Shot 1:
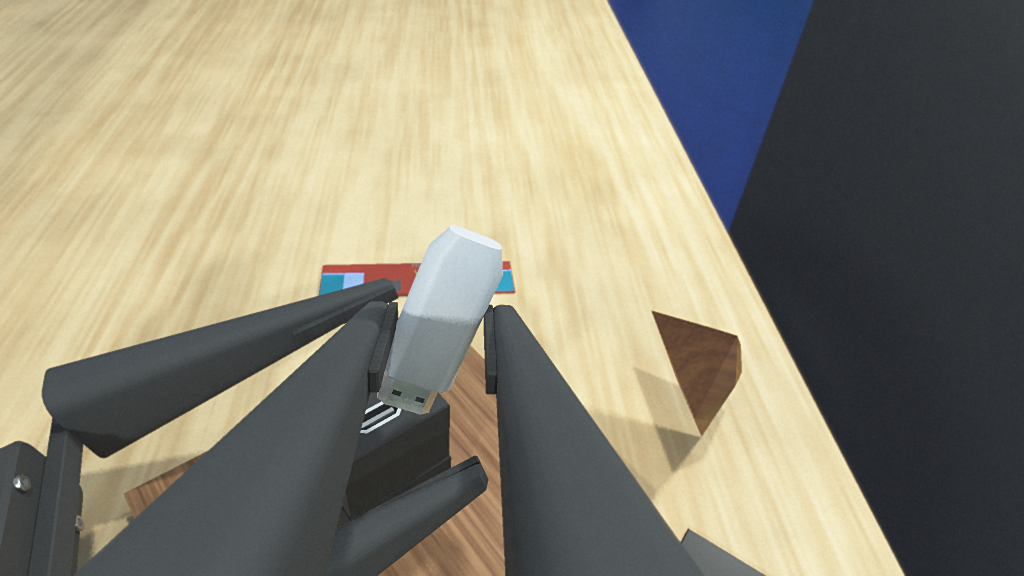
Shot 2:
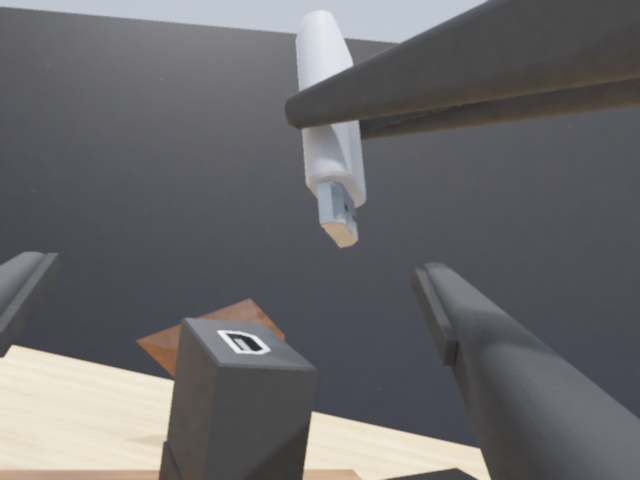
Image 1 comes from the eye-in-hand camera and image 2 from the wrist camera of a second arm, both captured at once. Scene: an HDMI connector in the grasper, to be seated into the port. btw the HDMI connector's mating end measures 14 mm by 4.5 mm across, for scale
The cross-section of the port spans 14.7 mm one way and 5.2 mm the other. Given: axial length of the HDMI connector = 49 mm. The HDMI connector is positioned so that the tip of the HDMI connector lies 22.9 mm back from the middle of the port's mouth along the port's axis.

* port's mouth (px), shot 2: (244, 342)
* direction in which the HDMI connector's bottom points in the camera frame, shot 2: [0.07, 0.93, -0.36]
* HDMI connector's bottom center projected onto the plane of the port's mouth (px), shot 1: (405, 455)
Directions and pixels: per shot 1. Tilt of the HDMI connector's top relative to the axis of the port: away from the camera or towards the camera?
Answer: away
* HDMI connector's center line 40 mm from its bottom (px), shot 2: (326, 64)
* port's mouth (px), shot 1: (376, 415)
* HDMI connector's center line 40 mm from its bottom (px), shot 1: (461, 271)
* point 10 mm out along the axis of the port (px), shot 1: (374, 394)
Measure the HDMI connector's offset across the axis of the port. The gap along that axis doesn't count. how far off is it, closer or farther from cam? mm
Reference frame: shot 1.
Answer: closer, 15 mm
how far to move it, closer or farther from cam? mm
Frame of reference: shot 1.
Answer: farther, 15 mm
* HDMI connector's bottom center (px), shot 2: (341, 235)
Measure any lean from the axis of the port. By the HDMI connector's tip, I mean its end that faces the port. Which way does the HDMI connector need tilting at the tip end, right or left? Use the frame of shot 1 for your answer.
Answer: Right
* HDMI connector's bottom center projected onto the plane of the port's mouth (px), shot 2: (324, 347)
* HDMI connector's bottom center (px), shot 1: (402, 404)
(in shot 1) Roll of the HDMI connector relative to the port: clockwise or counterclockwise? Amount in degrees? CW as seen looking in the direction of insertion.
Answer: clockwise, 38°
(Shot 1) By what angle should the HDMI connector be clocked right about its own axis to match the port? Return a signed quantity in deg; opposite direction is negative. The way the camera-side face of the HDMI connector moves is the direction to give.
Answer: 38
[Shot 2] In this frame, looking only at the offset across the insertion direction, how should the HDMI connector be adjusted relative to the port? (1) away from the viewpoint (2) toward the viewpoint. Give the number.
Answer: 2
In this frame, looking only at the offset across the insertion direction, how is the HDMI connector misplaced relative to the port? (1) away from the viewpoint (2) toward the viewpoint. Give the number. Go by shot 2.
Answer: 1
